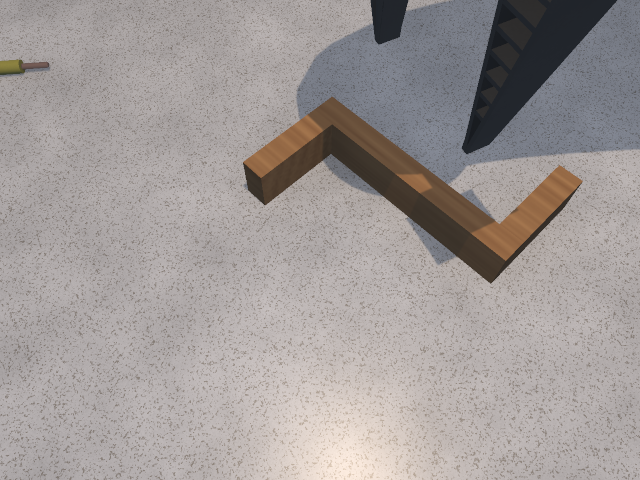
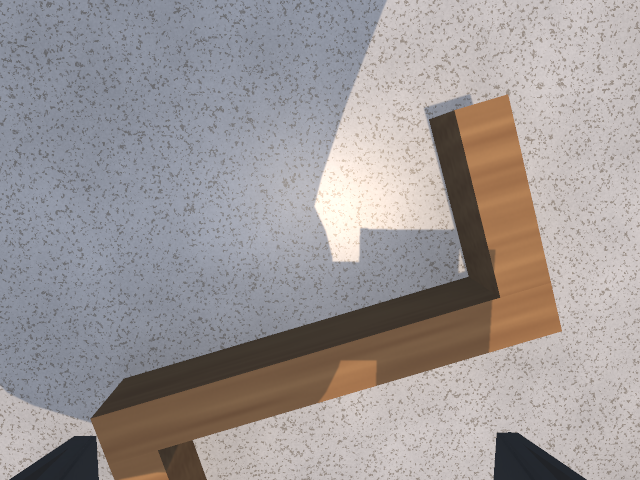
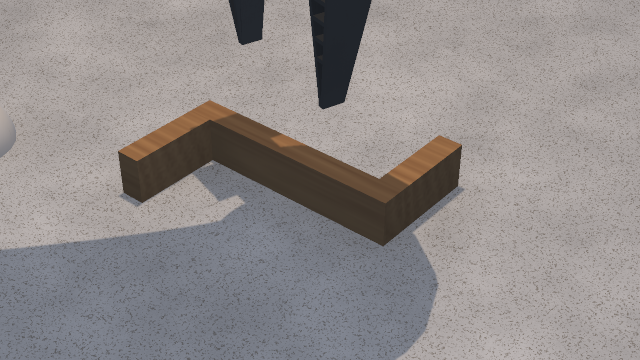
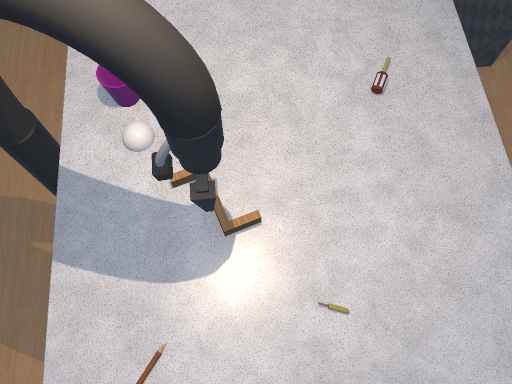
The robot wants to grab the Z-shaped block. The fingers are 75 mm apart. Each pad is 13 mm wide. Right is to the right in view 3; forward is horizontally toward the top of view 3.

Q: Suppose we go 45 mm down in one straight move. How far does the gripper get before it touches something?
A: All the way
